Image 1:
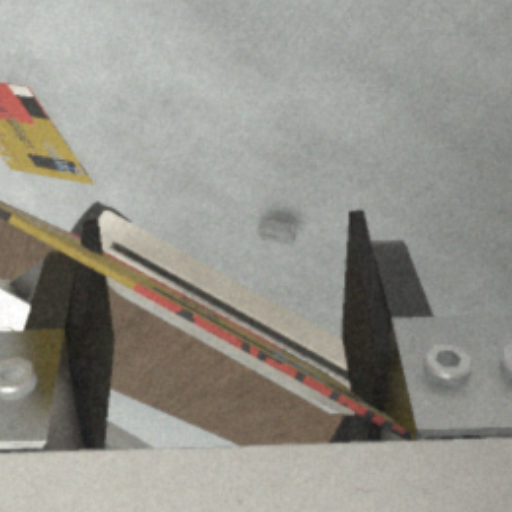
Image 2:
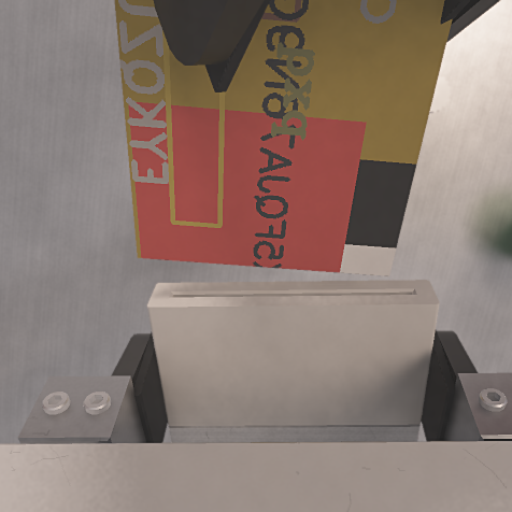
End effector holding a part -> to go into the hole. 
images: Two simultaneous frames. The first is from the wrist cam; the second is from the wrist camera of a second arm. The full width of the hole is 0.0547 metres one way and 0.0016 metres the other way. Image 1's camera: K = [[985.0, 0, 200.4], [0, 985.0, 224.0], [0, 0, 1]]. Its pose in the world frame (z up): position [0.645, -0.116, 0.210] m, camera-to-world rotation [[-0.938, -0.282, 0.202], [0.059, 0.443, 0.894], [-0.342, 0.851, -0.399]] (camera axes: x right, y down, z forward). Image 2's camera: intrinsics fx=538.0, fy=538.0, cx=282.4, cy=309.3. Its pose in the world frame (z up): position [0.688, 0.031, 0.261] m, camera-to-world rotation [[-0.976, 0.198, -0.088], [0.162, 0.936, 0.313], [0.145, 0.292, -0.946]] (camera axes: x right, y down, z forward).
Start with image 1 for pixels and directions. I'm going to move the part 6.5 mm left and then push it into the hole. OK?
Not yet. That move goes the wrong way. Tilt the part's back end 3° left and 7° up in the image, pivoting on its tip. Shift the part 6.5 mm right. Then guide it straight in.

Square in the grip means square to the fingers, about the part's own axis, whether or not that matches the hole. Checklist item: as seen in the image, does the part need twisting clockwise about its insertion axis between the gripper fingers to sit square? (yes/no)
No

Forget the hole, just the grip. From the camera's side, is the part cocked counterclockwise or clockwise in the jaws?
clockwise

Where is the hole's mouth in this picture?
[230, 309]

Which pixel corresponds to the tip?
[195, 303]

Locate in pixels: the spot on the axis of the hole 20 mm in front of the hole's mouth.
[228, 298]

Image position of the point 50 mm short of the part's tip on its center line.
[194, 310]

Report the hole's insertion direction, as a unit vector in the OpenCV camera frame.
[0.04, 0.19, 0.98]

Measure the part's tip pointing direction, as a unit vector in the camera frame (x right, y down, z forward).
[0.00, 0.06, 1.00]

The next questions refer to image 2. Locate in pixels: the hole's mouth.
[292, 293]

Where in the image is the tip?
[264, 266]

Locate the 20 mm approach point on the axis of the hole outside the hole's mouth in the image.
[291, 209]

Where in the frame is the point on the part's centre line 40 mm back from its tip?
[280, 68]

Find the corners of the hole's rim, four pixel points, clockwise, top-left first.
[176, 292], [409, 290], [410, 293], [175, 296]

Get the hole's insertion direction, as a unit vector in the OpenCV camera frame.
[0.02, 0.85, 0.53]

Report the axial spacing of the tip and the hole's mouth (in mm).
8.2 mm

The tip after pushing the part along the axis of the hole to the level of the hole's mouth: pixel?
[266, 299]

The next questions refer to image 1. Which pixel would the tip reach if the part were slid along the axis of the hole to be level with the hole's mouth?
[197, 307]

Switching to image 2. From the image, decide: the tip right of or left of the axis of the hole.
left

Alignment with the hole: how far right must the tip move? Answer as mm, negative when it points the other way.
5.9
